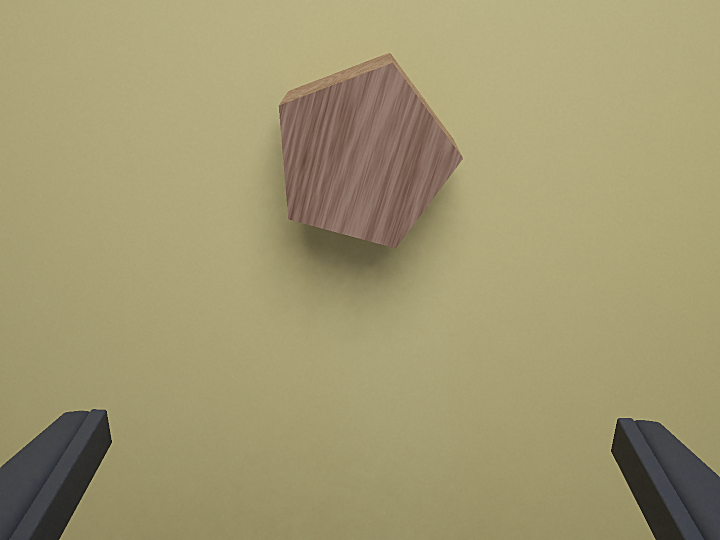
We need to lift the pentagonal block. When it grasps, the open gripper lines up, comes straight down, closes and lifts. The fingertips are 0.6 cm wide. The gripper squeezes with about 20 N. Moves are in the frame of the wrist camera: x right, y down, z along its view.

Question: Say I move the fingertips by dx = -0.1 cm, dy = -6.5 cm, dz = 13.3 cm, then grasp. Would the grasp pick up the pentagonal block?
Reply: Yes.
